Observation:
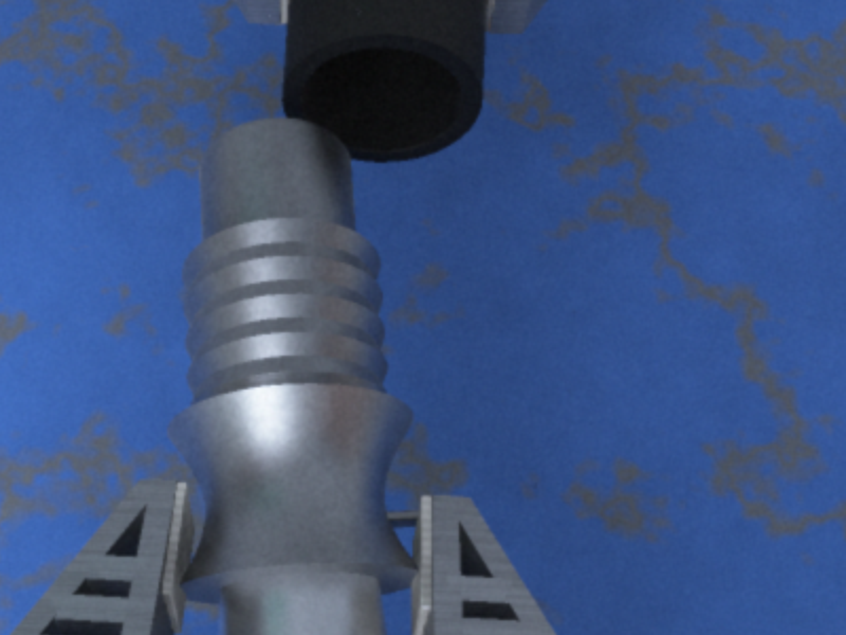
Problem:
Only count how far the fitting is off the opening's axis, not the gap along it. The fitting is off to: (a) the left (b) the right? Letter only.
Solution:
a
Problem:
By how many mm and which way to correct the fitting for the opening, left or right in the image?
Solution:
14.2 mm right
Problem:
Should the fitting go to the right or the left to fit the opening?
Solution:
It should go to the right.
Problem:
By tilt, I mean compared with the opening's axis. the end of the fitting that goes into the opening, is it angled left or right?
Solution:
left
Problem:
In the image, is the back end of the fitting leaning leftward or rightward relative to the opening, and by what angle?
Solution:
Rightward, 6.9°
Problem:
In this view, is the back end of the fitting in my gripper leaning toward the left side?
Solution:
No
